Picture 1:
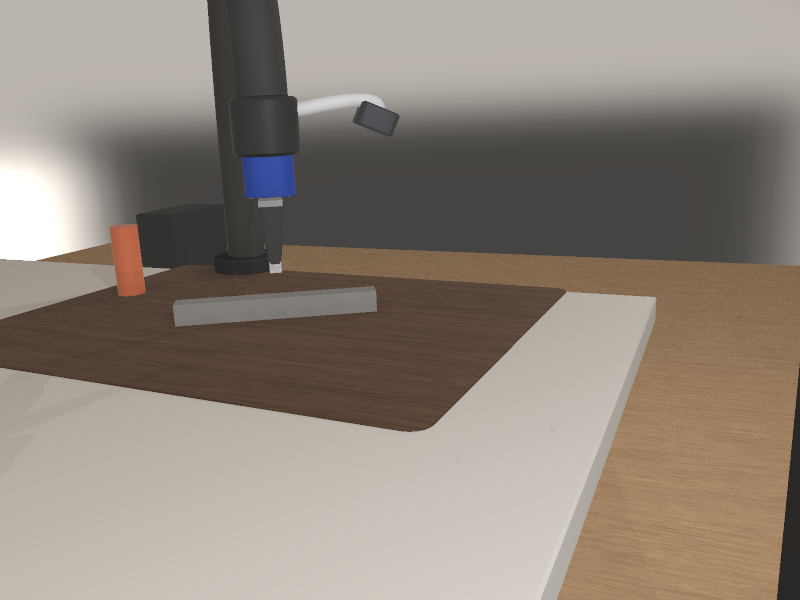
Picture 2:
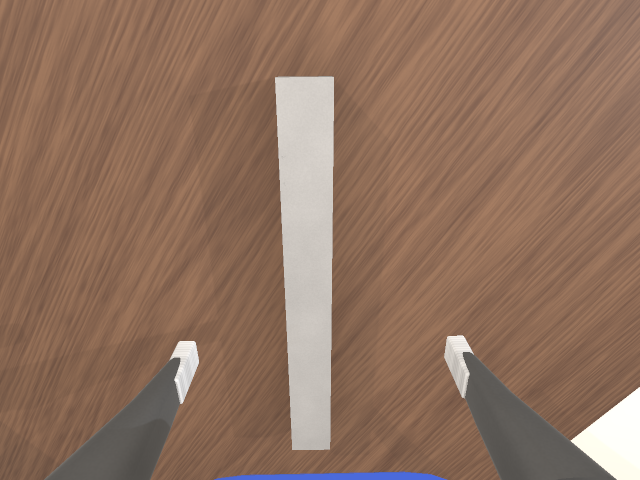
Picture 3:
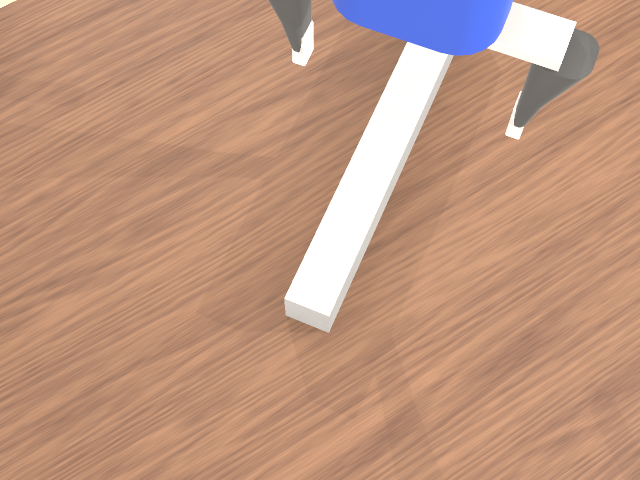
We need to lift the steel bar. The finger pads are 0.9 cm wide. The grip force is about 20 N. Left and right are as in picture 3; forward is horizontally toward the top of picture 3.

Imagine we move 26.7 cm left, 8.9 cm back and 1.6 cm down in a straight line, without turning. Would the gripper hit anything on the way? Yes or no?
Yes
